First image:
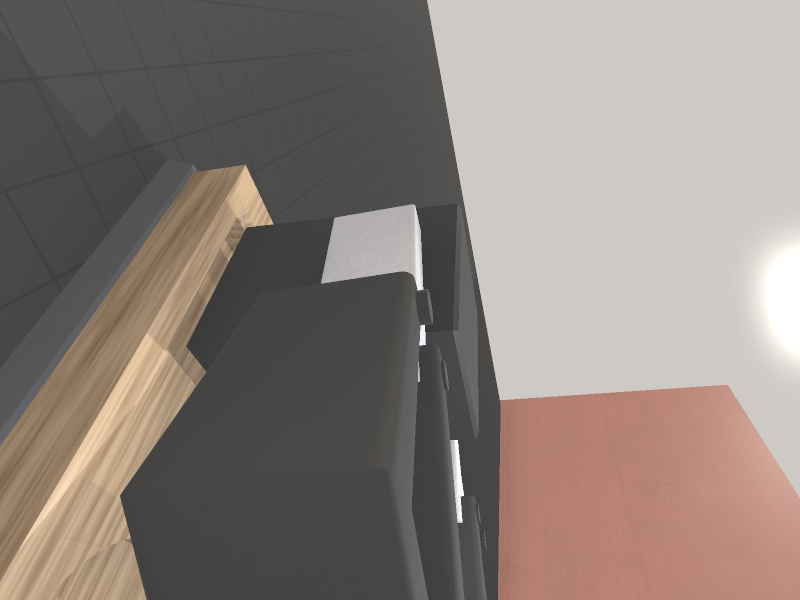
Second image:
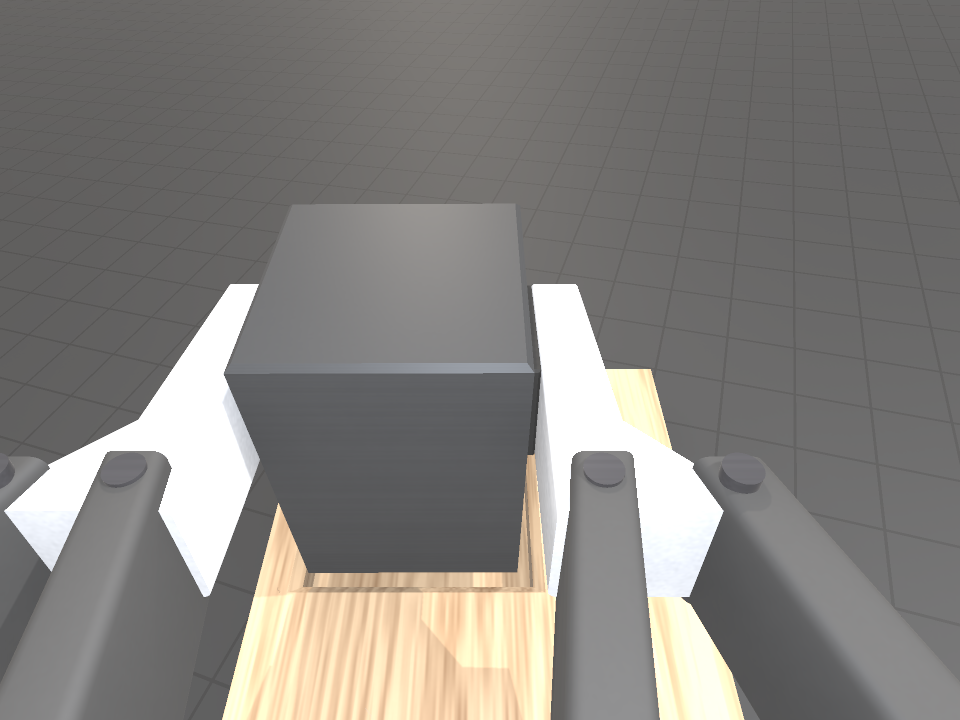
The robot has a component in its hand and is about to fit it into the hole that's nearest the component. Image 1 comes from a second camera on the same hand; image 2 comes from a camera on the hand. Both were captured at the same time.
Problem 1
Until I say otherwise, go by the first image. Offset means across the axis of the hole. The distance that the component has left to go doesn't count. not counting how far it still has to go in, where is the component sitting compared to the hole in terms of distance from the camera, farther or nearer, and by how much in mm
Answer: nearer, 1 mm
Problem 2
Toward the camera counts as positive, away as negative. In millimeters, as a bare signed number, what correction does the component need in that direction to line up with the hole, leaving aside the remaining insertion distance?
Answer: -1
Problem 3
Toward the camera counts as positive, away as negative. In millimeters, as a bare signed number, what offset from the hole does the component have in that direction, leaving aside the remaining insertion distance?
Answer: 1
